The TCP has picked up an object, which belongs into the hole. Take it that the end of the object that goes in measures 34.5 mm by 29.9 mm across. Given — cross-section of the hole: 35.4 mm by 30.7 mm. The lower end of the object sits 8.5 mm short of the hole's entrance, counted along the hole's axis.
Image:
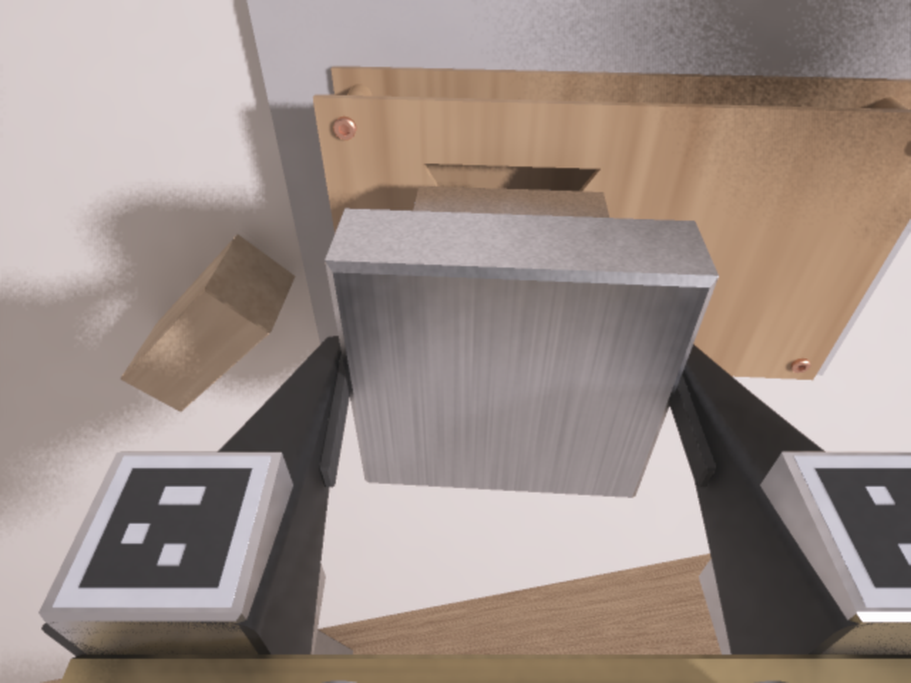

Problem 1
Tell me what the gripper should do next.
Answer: It's lined up and straight, so guide it straight in.
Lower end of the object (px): [507, 234]
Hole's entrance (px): [507, 211]
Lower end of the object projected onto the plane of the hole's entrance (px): [507, 212]
